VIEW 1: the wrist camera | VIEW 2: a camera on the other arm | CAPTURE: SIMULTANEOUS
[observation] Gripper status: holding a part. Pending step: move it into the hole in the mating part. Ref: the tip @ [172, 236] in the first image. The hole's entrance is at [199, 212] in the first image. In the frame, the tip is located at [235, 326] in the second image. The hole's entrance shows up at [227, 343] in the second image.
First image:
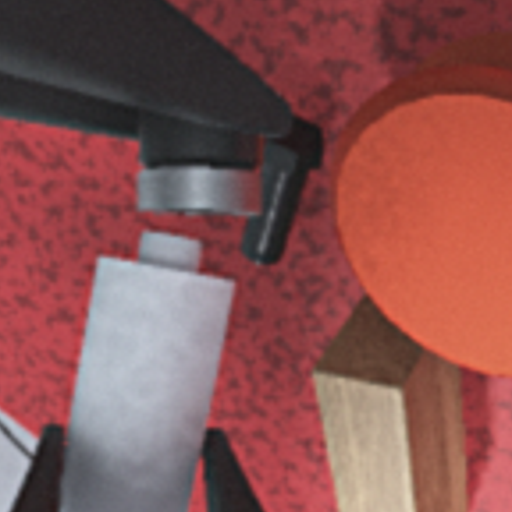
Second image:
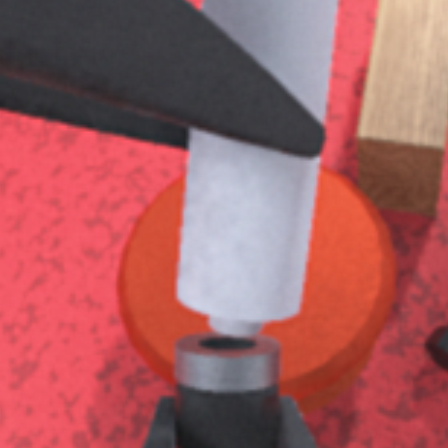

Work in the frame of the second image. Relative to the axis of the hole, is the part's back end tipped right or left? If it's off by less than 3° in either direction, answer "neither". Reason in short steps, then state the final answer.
Tip at [235, 326]
50 mm back along its center line: [265, 45]
If it were straight, that would be at [235, 46]
The difference has a component of 29.1 px right
At about 5.99 px/mm, that's 29.1 / 5.99 = 4.9 mm
Its back end leans asin(4.9 / 50) = 6° that way, so its tip points left
So: right
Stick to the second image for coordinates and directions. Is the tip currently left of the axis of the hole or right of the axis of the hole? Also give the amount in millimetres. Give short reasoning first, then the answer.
Tip at [235, 326], hole at [227, 343]
Gap along the axis ≈ 4.2 mm
Pushed straight in, it lands at [235, 349]
Its miss has a component of 7.5 px right
Scale that way ≈ 5.43 px/mm
Offset = 7.5 / 5.43 = 1.4 mm
So: 1.4 mm right
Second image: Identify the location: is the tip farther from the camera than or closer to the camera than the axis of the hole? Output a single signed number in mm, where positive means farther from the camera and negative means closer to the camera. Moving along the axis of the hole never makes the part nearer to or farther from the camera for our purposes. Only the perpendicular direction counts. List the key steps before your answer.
The second image: tip at [235, 326], hole at [227, 343]
The first image: tip at [172, 236], hole at [199, 212]
Let g be the gap along the axis, d the offset away from the second image's camera, and s the offset to the right in the second image
s ≈ 1.4 mm
In the second image it looks 3.0 mm out along the axis: 0.97 g + 0.24 d = 3.0
In the first image it looks -4.1 mm across the axis (right is positive): 0.74 d - 0.68 s = -4.1
Solving: g = 4.1 mm, d = -4.3 mm
So: -4.3
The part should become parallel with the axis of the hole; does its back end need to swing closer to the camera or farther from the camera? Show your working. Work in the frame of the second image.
If it were straight, the part would be seen about 77° from end-on
It's seen about 70° from end-on
Its back end leans 77 - 70 = 7° closer to the camera, so its tip points farther from the camera
So: farther
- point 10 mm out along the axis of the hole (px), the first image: [197, 273]
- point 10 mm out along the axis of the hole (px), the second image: [227, 290]
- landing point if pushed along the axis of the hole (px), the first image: [173, 210]
